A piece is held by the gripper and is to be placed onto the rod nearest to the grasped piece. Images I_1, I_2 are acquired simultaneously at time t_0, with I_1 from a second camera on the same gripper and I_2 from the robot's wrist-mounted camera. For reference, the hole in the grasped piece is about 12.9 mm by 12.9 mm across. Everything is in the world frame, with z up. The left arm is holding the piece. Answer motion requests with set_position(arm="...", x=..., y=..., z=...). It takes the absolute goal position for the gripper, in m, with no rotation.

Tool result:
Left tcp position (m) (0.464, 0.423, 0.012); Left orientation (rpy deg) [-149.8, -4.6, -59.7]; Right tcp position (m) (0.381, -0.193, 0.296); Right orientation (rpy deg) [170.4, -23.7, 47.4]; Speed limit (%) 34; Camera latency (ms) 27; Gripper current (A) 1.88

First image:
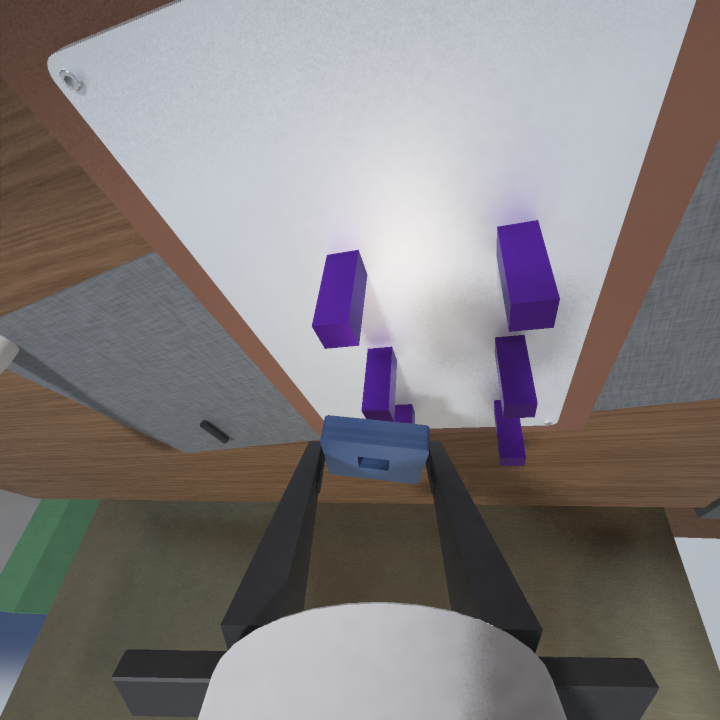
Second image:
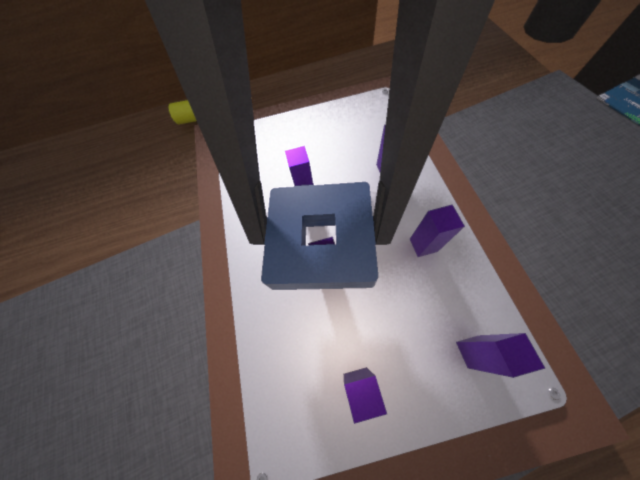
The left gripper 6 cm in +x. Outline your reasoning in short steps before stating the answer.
Now at (0.464, 0.423, 0.012)
Move by (0.060, 0.000, 0.000)
x: 0.464 + 0.060 = 0.524
y: 0.423 + 0.000 = 0.423
z: 0.012 + 0.000 = 0.012
Answer: set_position(arm="left", x=0.524, y=0.423, z=0.012)
